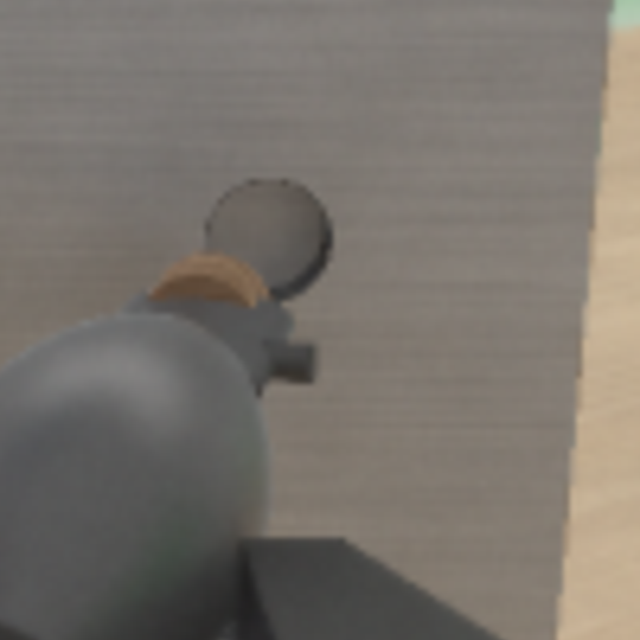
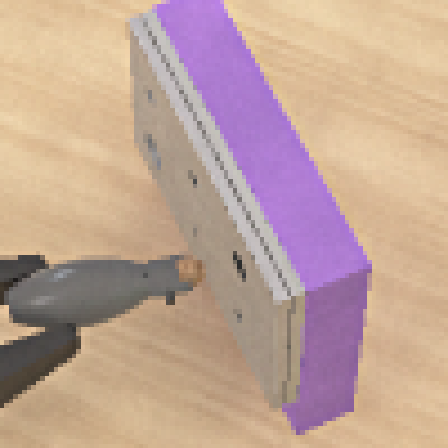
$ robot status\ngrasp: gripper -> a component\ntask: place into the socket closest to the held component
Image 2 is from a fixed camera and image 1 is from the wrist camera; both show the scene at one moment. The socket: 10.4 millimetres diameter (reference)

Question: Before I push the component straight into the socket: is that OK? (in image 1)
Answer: Not yet. Swing the component's tail end 16° to the right and 7° toward the top of the picture, pivoting on its tip. Move the component 4.7 mm to the right and 1.9 mm toward the top of the picture. Then push it straight in.
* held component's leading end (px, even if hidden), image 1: (221, 294)
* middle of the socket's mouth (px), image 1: (267, 241)
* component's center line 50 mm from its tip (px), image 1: (56, 582)
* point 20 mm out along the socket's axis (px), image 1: (293, 301)
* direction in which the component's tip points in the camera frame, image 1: [0.26, -0.43, 0.86]
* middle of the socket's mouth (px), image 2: (239, 266)
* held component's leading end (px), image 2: (204, 269)
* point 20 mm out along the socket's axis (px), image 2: (183, 289)
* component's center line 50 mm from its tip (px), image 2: (54, 298)
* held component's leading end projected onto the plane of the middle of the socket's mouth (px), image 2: (233, 257)
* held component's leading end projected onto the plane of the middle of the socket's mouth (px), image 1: (211, 264)
